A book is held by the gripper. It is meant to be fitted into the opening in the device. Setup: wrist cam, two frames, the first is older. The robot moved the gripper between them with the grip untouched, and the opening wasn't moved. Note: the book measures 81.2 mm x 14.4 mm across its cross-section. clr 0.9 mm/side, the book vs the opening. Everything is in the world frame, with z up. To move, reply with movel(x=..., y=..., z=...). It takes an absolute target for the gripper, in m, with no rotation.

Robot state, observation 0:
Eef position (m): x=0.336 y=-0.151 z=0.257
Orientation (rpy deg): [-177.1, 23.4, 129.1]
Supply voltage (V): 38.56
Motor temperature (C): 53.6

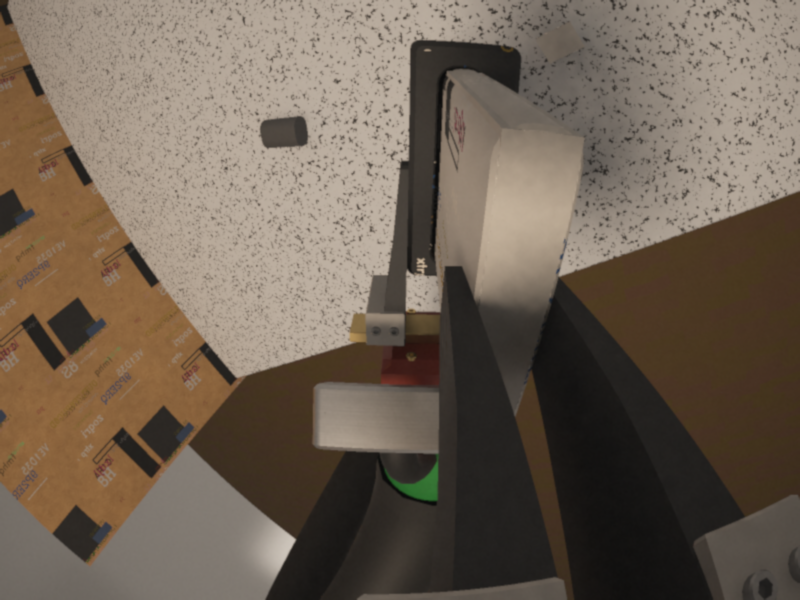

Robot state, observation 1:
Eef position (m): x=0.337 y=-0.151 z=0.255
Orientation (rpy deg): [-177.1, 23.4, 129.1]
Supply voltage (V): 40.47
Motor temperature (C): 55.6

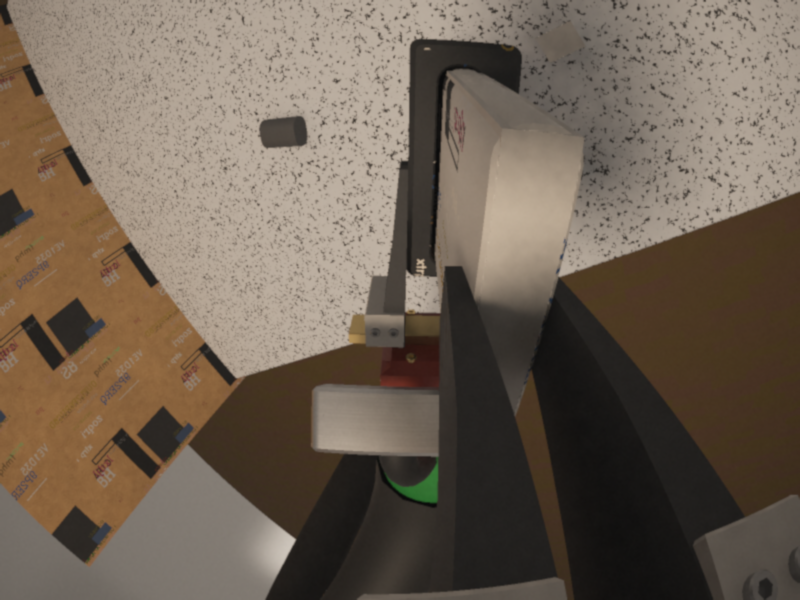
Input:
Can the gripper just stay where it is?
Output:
movel(x=0.337, y=-0.151, z=0.255)
